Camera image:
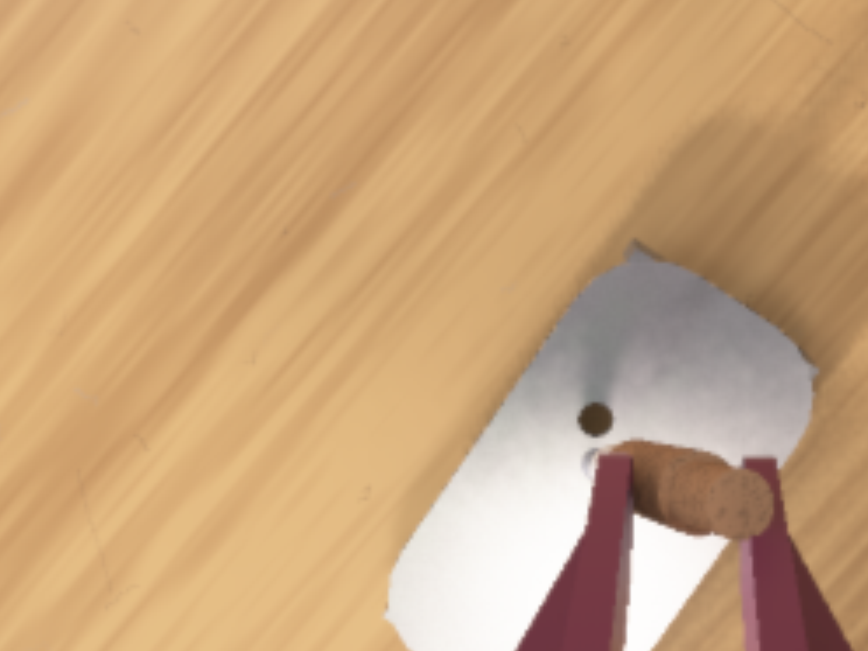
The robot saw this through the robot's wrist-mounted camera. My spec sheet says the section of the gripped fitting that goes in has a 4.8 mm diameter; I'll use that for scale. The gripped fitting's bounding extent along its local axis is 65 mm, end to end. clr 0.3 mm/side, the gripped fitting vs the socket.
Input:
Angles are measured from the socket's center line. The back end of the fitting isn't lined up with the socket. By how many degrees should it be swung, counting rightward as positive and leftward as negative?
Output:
-12.3°
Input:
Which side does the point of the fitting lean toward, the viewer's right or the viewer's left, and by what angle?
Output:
The viewer's left, 12.3°
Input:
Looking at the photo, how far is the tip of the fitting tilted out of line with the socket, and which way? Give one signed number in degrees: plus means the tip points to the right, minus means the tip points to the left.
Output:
-12.3°
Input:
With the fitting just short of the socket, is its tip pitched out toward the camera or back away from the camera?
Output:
Back away from the camera
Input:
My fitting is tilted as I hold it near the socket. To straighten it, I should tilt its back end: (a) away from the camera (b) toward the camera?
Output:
a
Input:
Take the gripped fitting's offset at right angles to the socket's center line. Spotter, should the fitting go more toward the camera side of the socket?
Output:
Yes
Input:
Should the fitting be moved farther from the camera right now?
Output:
No
